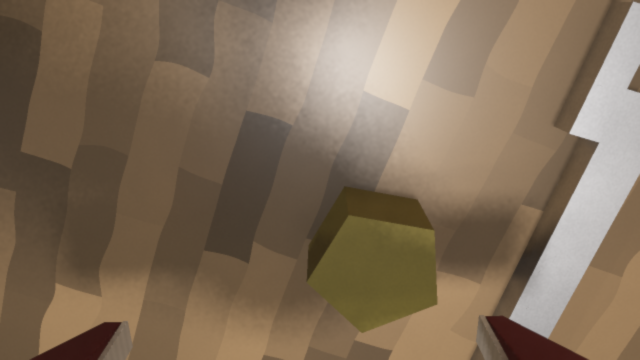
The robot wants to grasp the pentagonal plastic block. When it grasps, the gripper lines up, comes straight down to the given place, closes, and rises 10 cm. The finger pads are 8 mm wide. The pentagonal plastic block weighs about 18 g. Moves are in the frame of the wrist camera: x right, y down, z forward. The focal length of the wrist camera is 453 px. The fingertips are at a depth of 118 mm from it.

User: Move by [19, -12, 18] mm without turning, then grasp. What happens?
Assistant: It's held firmly, and lifts cleanly.

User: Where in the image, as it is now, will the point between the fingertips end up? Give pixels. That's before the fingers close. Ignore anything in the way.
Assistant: [368, 268]
